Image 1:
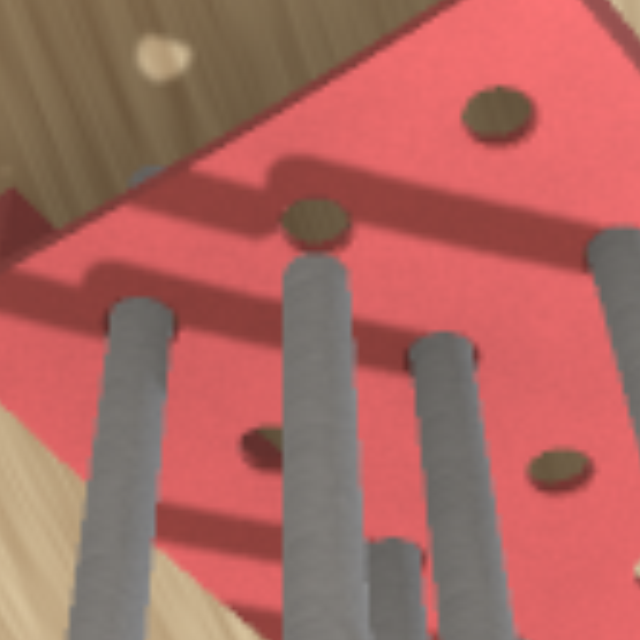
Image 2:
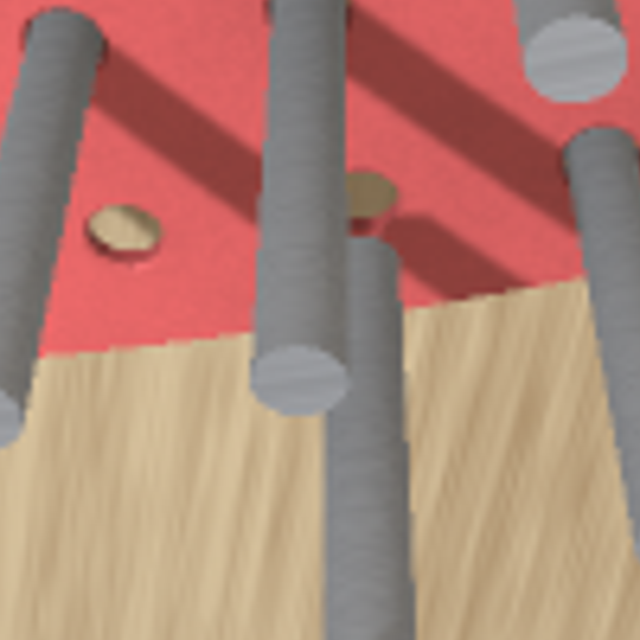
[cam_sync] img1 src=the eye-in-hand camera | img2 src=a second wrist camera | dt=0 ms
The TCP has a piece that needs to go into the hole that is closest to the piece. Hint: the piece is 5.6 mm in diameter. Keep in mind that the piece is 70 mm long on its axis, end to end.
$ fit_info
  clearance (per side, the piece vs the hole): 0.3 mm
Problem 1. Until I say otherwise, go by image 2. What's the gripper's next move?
It's lined up and straight, so push it straight in.
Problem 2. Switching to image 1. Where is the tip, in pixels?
[315, 279]
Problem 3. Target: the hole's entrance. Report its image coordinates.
[315, 229]
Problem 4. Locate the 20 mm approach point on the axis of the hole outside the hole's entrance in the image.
[319, 362]
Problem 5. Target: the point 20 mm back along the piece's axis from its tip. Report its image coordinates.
[319, 423]
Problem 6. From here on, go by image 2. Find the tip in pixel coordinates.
[362, 263]
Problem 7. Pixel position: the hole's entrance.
[361, 204]
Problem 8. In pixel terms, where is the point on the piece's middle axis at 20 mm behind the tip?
[365, 427]
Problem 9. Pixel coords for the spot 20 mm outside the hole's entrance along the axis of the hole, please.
[364, 356]
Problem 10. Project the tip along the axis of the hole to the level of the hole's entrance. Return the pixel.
[361, 205]
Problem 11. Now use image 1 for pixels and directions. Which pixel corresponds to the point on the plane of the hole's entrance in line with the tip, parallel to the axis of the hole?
[314, 228]
